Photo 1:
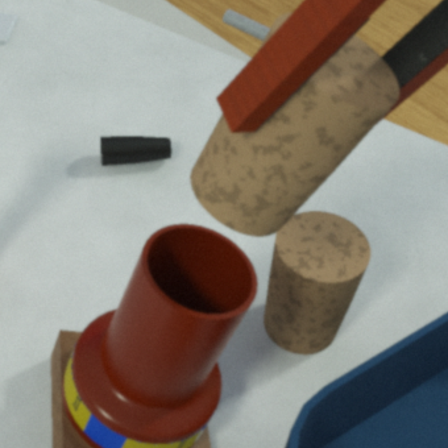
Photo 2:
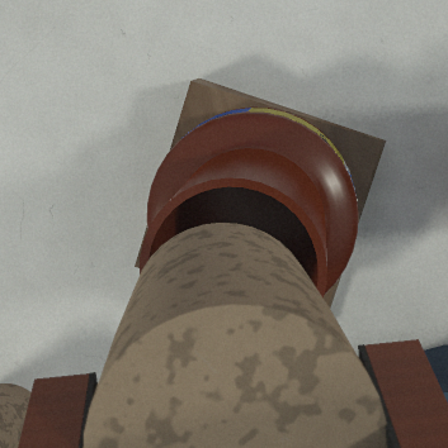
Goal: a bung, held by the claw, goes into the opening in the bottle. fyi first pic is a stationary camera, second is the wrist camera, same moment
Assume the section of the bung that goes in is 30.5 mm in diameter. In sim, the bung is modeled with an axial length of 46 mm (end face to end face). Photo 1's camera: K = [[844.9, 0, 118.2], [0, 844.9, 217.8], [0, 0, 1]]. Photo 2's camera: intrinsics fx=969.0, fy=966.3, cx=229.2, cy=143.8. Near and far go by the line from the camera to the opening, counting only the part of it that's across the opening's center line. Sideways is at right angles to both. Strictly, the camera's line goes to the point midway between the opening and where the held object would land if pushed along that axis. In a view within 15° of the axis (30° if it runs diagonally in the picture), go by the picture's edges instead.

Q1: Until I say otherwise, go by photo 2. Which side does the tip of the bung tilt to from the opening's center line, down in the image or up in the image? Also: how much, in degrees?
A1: up, 2°
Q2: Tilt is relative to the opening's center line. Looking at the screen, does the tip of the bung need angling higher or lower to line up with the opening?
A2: Lower
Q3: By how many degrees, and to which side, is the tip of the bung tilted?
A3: 7° to the left
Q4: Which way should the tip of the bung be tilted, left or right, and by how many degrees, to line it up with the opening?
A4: Right, 7 degrees
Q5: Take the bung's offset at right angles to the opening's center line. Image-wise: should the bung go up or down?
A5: Down
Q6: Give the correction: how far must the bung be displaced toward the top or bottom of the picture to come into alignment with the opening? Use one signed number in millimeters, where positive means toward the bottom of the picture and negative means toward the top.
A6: +1 mm
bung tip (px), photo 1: (238, 195)
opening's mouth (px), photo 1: (200, 269)
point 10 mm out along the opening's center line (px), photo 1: (211, 246)
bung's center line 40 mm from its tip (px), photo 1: (322, 78)
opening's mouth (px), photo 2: (232, 271)
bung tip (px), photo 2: (222, 310)
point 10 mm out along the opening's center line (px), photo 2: (227, 284)
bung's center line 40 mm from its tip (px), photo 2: (234, 426)
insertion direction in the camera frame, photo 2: [0.09, -0.11, 0.99]
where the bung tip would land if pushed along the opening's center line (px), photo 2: (238, 265)
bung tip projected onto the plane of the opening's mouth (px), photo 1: (201, 266)
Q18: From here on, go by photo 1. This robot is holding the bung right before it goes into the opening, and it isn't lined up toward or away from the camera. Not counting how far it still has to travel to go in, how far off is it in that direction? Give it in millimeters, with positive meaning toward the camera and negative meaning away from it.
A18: -1 mm
